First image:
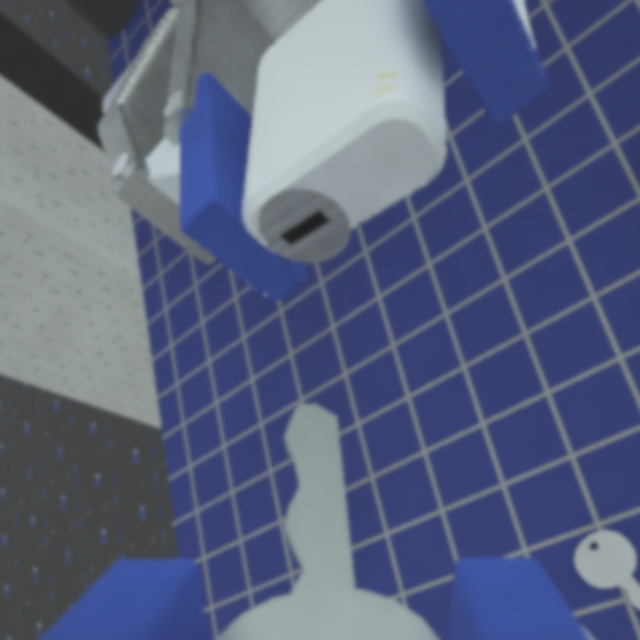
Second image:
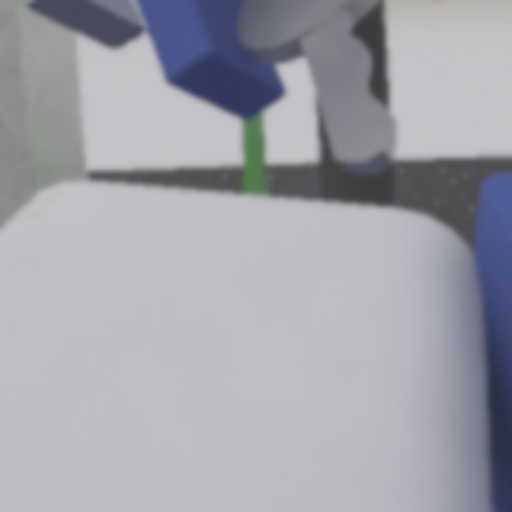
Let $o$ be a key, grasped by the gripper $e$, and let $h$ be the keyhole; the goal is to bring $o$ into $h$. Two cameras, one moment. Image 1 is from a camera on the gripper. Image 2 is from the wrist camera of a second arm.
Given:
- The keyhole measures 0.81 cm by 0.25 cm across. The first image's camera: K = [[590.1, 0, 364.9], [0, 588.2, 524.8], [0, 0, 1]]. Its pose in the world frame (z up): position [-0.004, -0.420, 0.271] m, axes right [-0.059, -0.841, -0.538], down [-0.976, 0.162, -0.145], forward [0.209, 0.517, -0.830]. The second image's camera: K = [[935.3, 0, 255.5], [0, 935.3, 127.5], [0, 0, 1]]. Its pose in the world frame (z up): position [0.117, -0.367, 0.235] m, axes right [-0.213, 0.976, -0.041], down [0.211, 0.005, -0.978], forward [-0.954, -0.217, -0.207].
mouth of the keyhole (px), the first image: [304, 228]
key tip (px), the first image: [307, 410]
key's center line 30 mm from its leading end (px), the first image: [318, 602]
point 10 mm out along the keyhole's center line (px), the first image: [300, 282]
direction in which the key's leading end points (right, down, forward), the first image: [-0.10, -0.78, 0.62]
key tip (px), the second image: [378, 162]
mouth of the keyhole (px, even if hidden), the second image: [351, 304]
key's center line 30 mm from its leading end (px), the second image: [329, 26]
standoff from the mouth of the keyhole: 29.9 mm
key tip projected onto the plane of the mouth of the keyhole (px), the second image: [341, 332]
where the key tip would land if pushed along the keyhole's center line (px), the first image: [317, 236]
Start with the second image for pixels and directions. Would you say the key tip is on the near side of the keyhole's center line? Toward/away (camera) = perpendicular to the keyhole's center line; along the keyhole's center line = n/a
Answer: no
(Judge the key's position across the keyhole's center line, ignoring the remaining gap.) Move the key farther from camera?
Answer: No
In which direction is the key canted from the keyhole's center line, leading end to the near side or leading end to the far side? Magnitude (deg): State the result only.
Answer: far side, 9.0 deg
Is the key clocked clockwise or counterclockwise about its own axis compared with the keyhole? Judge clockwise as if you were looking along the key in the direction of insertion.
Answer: clockwise
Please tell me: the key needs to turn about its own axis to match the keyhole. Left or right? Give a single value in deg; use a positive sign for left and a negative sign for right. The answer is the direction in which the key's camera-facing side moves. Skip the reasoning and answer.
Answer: -36.2
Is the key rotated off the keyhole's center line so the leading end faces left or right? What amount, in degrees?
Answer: right, 18.6 deg
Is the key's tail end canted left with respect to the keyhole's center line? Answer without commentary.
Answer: yes
